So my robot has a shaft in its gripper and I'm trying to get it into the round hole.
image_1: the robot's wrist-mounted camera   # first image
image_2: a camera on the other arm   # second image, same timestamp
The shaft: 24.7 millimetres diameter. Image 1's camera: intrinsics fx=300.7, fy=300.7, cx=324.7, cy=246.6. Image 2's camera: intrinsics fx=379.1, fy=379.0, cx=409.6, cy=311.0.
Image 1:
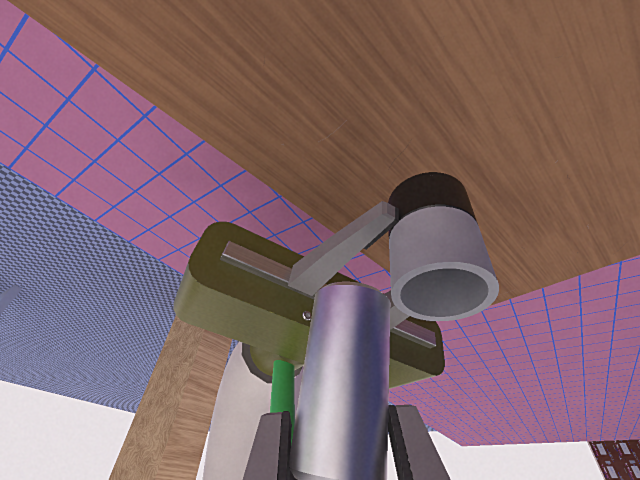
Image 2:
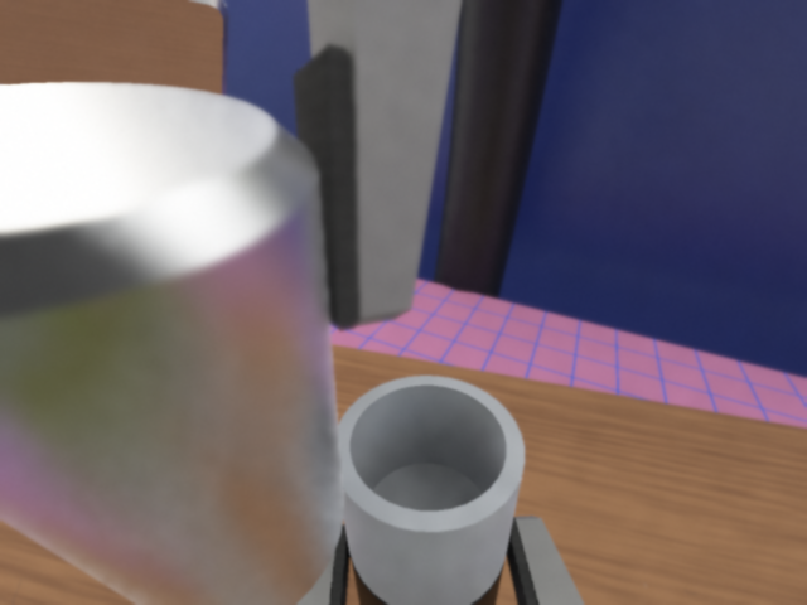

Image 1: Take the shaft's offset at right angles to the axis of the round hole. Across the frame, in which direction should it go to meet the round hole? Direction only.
right

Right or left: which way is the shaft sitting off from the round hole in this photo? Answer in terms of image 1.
left

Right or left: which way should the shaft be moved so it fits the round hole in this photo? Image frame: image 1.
right

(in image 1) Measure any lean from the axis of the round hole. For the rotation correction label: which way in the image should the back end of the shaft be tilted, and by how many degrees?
Right, 3°

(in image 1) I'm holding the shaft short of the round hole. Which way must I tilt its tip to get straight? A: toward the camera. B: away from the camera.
B

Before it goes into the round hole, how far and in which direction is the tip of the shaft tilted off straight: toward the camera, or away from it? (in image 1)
11° toward the camera

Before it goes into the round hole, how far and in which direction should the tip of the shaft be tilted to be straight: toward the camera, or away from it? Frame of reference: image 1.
11° away from the camera
